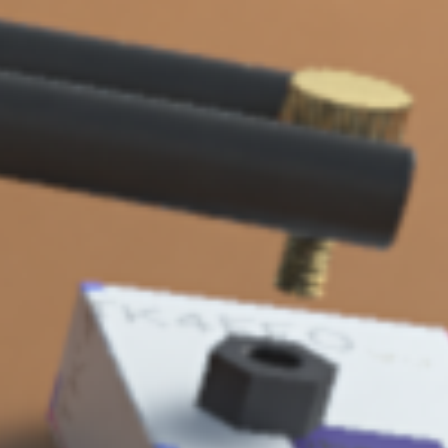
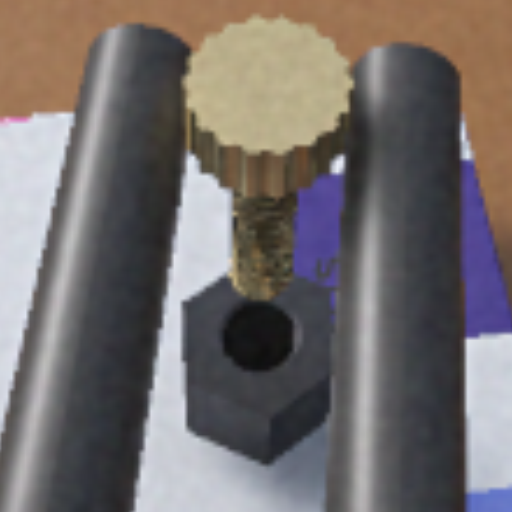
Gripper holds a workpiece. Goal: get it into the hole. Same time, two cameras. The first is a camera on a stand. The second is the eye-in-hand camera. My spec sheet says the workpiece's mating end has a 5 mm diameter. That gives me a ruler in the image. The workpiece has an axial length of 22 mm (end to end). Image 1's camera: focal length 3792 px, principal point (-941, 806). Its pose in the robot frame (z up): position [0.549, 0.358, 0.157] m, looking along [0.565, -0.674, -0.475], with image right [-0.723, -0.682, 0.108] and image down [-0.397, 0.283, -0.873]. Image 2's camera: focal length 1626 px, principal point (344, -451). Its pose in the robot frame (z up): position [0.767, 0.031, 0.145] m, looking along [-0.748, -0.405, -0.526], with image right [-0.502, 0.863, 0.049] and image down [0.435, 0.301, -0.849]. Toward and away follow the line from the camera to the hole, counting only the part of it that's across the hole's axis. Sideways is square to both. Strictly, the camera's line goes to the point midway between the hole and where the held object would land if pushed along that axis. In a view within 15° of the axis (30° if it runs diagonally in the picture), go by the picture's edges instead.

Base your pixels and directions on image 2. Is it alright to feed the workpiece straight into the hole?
Yes. It's lined up and straight, so push it straight in.
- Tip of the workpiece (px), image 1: (295, 289)
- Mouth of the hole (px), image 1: (274, 356)
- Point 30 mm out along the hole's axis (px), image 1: (352, 80)
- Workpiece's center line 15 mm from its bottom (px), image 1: (334, 151)
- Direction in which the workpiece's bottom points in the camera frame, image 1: [-0.11, 0.87, 0.47]
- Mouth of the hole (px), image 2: (260, 333)
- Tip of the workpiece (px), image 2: (261, 272)
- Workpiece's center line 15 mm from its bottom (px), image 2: (266, 144)
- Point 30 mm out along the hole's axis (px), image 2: (269, 76)
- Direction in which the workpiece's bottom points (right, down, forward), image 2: [-0.05, 0.85, 0.53]
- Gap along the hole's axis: 8 mm
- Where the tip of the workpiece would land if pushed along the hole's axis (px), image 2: (259, 330)
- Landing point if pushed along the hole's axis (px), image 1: (276, 357)
